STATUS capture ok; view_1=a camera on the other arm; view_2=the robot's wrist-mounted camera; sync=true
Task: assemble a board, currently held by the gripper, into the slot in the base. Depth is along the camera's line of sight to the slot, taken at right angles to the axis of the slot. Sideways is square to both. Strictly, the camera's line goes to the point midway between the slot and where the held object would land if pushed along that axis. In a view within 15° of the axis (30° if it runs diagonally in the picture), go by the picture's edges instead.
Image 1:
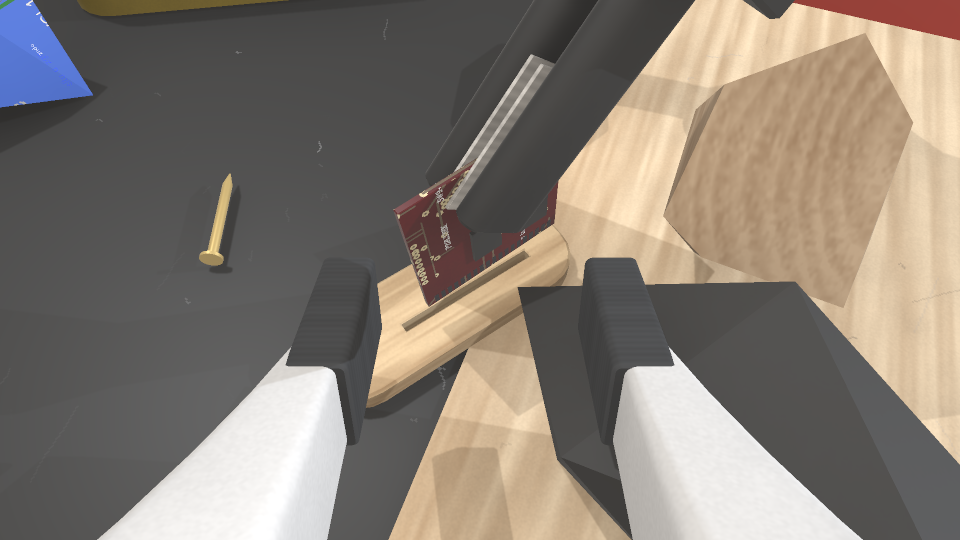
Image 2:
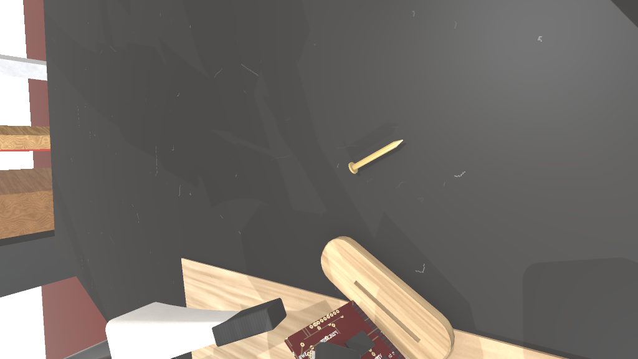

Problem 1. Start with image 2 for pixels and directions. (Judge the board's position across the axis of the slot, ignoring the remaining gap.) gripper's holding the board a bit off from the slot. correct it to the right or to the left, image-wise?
to the left
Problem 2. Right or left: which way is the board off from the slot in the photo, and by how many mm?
Right, 6.3 mm
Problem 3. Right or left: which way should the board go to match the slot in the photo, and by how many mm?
Left, 6.3 mm
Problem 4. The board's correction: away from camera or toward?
Toward the camera.
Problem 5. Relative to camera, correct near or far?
Near
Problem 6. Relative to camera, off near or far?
Far
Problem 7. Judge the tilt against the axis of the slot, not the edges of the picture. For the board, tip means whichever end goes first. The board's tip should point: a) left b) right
a
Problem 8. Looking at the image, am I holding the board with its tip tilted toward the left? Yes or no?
No
